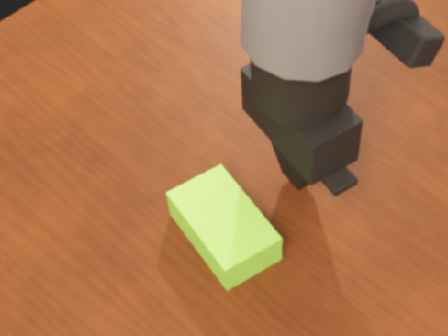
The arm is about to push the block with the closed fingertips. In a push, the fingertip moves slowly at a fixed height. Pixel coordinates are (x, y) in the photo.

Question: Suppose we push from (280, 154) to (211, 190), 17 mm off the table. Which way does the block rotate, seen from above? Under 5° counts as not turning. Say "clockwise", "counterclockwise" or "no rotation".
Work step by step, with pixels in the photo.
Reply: In the photo, it goes mostly left.
The center of mass is at (223, 225).
The push's line passes above the center of mass.
Pushing left, above the center of mass, turns it counterclockwise.
Answer: counterclockwise
